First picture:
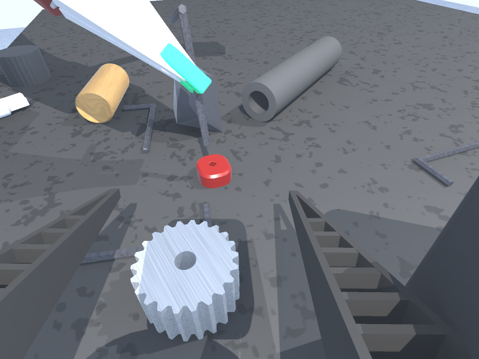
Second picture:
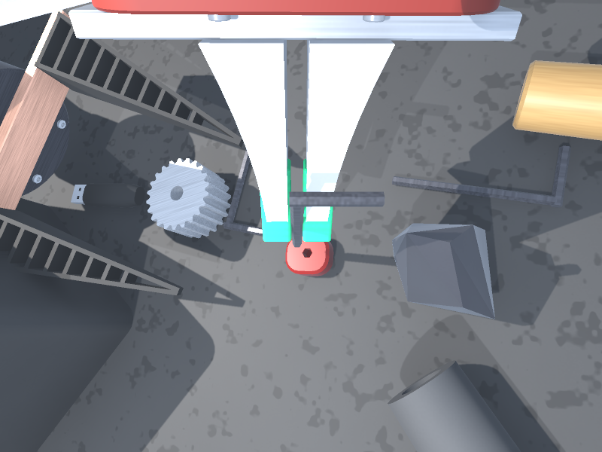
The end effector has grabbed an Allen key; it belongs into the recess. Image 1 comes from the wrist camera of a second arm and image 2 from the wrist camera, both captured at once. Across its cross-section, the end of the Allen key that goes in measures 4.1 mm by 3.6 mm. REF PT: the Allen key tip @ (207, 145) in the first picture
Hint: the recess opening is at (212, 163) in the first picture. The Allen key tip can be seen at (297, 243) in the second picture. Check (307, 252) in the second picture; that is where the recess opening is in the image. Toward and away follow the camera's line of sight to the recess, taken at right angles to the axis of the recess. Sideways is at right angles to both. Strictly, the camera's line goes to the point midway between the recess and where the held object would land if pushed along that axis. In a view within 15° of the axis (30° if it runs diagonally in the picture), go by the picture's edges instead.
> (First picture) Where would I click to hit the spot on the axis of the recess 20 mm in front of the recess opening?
(209, 134)
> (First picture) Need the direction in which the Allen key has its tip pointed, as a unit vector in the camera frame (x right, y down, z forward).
[0.14, 0.92, 0.36]
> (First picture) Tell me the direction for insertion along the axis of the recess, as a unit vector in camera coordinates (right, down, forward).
[0.02, 0.76, 0.65]
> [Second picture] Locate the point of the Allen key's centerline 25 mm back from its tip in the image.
(297, 231)
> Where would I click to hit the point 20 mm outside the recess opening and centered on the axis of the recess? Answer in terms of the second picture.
(291, 245)
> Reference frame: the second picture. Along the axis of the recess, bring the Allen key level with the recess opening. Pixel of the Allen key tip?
(307, 248)
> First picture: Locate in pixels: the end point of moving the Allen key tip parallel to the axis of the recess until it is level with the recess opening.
(209, 164)
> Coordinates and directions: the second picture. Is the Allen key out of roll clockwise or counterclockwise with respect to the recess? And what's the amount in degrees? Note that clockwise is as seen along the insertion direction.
Can't tell exactly from this view: probably between 1° clockwise and 27° counterclockwise. I'd look again from closer, or from another side.
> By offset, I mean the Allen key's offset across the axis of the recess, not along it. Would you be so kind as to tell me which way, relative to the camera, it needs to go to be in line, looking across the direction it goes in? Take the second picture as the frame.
Toward the camera
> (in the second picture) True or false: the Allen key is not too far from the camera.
False
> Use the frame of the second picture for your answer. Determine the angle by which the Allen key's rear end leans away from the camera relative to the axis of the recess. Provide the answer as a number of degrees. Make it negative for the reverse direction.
-19
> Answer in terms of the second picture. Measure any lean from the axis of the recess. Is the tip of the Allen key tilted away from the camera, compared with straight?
Yes
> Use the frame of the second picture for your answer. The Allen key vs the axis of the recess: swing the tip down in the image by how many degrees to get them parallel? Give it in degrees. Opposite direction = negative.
-9
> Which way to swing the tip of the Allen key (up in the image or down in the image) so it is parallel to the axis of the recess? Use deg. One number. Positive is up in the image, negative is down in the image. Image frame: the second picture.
9
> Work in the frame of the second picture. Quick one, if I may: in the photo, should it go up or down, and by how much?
Down, 2 mm
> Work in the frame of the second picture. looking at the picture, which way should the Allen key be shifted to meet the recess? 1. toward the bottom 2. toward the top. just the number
1
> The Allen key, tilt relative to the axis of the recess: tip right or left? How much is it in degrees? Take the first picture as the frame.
right, 5°
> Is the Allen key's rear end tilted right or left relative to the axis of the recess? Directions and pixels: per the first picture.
left
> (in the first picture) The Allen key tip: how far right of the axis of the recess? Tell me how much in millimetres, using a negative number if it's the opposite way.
-2
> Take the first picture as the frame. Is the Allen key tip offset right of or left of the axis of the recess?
left
